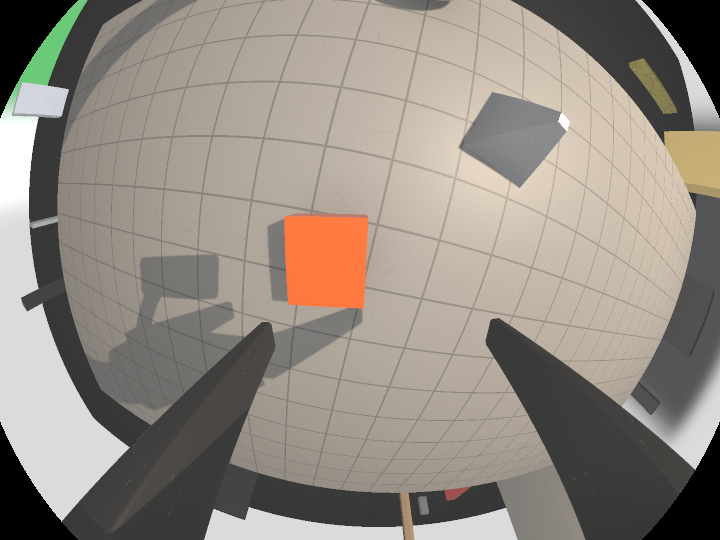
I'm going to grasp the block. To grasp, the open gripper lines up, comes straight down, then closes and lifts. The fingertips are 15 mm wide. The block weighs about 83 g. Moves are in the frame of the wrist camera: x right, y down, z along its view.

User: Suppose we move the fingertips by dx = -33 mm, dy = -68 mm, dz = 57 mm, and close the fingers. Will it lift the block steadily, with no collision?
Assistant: Yes

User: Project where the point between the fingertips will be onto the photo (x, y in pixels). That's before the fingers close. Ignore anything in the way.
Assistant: [326, 211]

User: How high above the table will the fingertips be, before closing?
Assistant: 13 mm

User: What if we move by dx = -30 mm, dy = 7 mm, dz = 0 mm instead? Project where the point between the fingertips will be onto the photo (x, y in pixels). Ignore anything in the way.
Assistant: [316, 351]

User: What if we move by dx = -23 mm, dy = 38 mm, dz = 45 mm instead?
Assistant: [340, 374]

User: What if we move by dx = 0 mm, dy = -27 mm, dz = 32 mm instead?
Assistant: [379, 272]

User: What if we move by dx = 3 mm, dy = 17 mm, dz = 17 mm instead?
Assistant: [387, 359]

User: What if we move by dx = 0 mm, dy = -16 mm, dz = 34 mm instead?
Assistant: [379, 291]

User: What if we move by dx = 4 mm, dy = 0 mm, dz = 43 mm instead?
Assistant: [383, 317]

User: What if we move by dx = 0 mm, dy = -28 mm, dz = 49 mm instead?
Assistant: [377, 270]

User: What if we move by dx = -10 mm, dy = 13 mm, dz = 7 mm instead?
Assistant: [361, 360]
